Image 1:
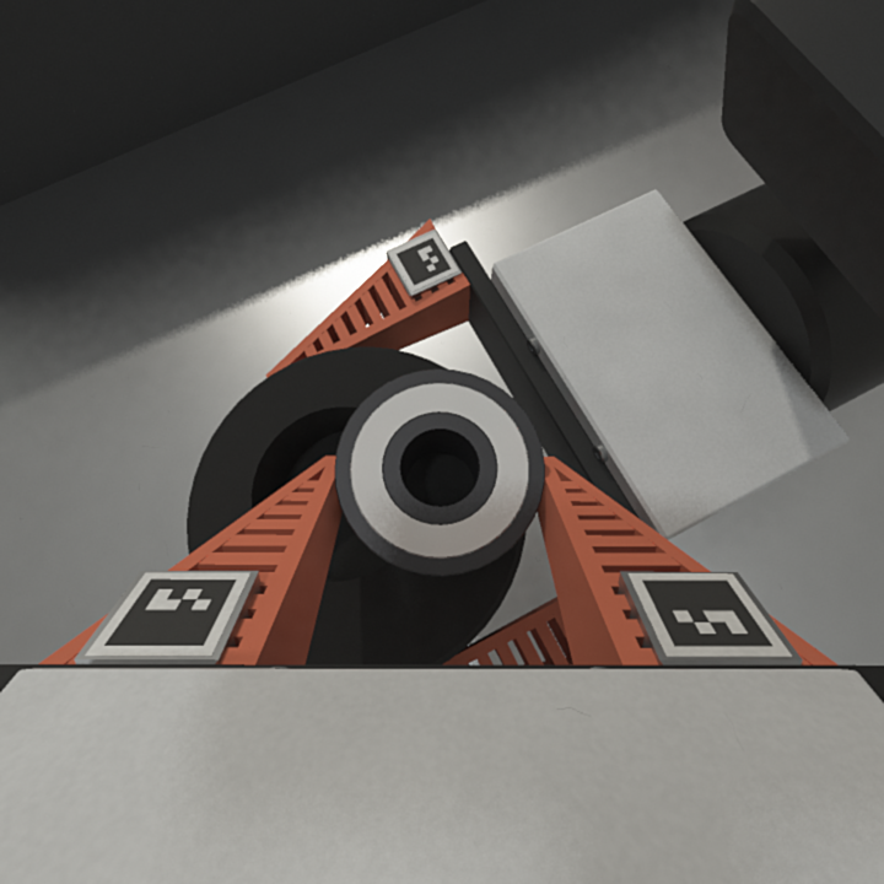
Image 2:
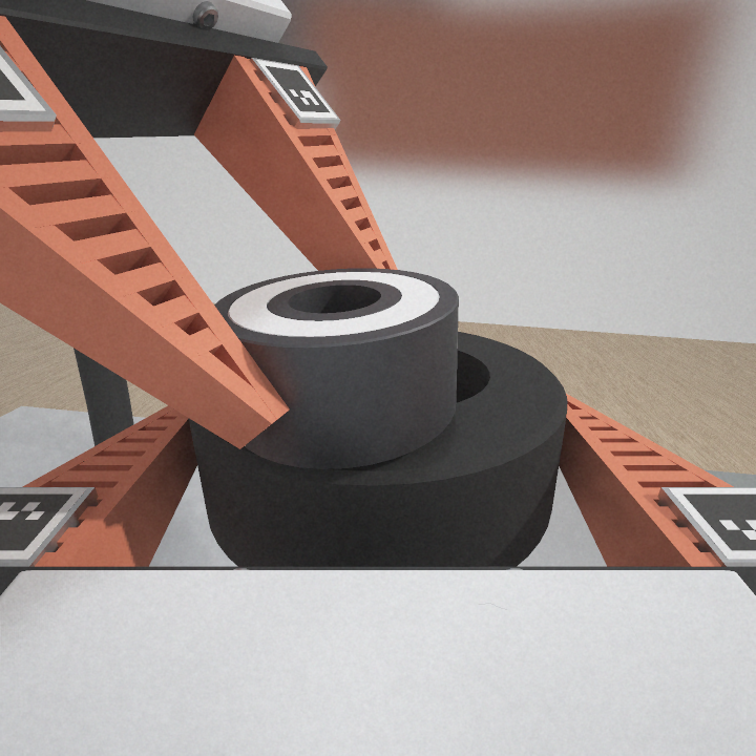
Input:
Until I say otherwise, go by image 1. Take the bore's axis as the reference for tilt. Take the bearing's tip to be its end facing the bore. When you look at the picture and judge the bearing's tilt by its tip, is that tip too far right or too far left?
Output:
The tip is too far left.

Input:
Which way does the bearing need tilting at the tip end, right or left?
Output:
Right

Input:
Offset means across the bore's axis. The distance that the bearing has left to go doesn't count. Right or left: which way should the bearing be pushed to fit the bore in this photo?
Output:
It should be pushed to the left.

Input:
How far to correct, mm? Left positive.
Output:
26 mm
